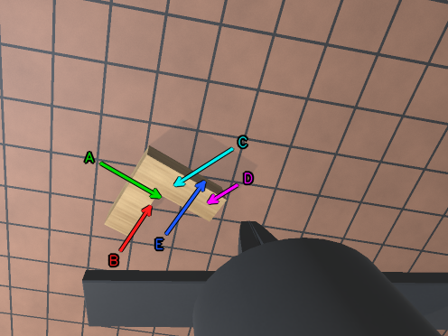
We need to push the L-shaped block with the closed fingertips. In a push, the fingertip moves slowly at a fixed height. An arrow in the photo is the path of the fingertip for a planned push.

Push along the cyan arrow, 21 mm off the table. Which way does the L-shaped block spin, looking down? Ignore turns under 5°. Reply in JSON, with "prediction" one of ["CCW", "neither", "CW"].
{"prediction": "neither"}
